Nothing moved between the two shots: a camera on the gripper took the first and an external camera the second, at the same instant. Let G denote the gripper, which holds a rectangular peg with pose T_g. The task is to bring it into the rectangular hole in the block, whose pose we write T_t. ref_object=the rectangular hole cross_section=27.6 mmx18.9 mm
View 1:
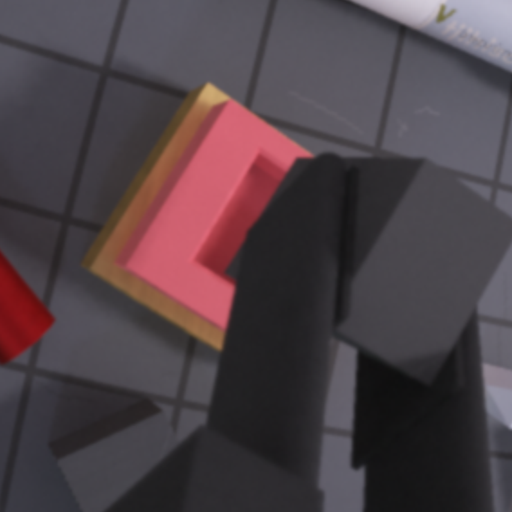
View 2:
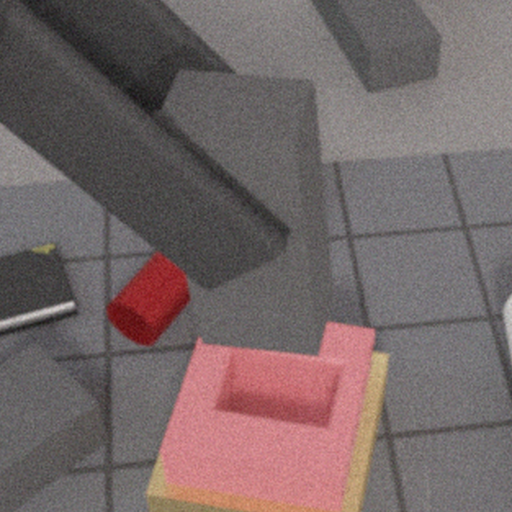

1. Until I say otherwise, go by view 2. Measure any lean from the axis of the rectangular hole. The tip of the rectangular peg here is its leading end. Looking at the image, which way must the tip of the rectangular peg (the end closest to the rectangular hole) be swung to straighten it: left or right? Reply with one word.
left
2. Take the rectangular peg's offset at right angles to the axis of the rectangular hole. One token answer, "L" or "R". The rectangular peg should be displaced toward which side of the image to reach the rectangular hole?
R
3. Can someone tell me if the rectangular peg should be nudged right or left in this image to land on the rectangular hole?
It should be nudged right.
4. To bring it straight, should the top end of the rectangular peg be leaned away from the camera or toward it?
Lean it 2 degrees toward the camera.
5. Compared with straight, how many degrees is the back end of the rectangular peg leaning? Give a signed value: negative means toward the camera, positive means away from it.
+2°
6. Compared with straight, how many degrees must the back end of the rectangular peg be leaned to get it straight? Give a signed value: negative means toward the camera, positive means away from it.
-2°
